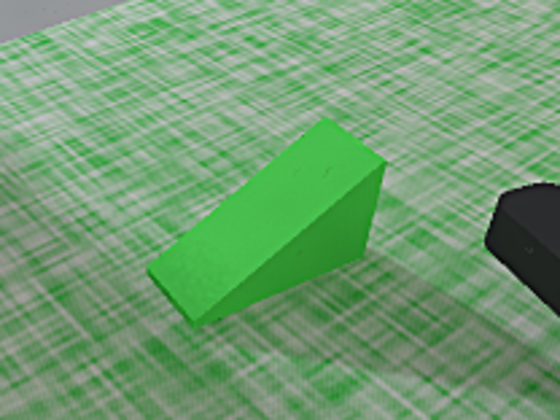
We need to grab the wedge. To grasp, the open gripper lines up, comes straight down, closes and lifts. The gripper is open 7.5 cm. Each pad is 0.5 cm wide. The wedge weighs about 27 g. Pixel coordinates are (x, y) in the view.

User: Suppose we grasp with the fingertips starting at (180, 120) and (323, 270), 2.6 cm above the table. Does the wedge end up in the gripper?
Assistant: No.
